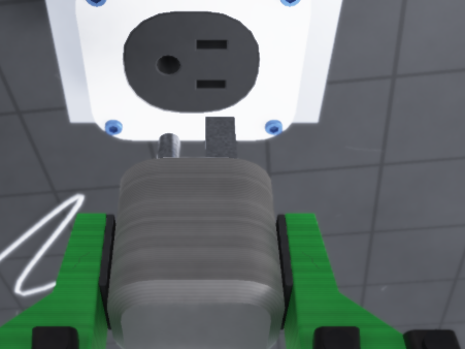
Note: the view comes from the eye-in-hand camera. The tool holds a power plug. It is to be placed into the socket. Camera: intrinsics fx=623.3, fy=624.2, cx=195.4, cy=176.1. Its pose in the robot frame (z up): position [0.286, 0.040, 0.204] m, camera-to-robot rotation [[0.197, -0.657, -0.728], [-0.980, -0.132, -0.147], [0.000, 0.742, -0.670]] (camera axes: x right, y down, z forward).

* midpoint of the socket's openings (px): (191, 65)
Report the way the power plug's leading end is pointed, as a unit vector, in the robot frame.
[0.00, 0.00, -1.00]
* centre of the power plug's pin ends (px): (195, 138)
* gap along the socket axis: 30 mm
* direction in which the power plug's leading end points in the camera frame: [0.00, -0.74, 0.67]
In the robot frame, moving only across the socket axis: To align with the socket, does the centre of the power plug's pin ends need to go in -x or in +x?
-x
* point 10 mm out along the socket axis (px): (191, 91)
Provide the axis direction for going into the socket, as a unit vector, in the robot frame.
[0.00, 0.00, -1.00]
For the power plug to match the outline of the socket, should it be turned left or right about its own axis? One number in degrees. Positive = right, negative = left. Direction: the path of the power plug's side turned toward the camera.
0
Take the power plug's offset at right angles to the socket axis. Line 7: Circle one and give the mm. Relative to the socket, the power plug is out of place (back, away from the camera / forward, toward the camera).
Forward, toward the camera, 3 mm
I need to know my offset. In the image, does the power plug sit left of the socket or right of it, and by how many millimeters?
Right of it, 1 mm
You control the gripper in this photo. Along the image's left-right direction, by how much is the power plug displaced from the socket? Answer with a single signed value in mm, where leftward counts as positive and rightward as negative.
-1 mm
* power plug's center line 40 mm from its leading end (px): (195, 296)
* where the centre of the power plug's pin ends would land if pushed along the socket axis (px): (195, 56)
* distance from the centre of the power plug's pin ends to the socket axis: 3 mm
